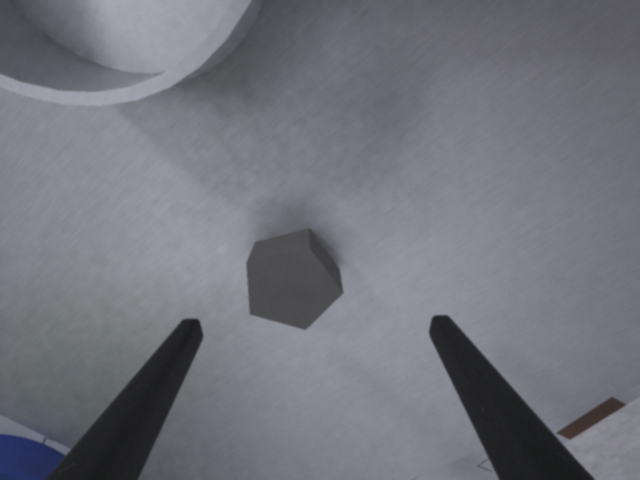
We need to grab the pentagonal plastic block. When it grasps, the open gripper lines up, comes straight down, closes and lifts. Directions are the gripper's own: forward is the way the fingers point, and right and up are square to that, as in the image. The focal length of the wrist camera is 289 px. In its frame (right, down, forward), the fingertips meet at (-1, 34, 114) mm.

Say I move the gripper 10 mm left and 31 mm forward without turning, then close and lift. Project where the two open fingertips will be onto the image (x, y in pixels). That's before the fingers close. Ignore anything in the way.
(203, 283) and (386, 281)

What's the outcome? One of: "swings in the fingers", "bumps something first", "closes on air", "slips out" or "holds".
holds

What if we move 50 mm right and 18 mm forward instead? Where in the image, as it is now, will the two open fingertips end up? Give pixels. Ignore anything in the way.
(326, 298) and (524, 295)
